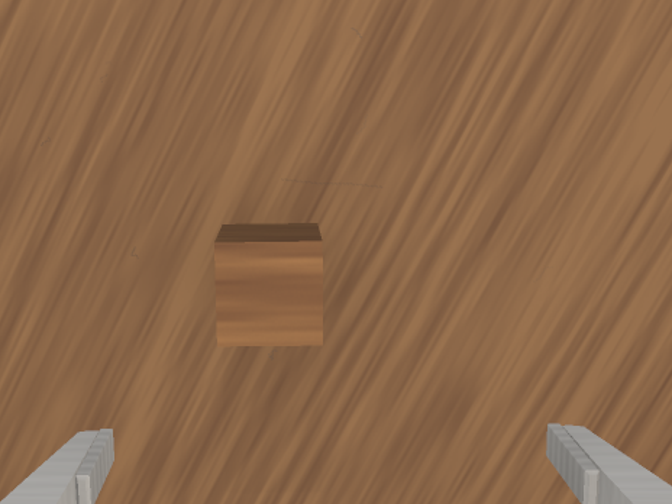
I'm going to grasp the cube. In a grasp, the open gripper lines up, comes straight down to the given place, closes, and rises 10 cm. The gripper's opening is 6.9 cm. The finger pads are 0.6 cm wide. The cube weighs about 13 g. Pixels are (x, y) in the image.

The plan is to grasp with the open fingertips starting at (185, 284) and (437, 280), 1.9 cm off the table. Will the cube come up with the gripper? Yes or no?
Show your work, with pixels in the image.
Way in: clear.
The fingers overlap it by 1.0 cm from their tips.
Width at the pads: 2.7 cm
Once gripped, the pads press on it head-on.
Weight: about 13 g
Center of mass: (270, 281), 0.1 cm horizontally from the middle of where it's gripped
The pads can hold that.
Answer: Yes
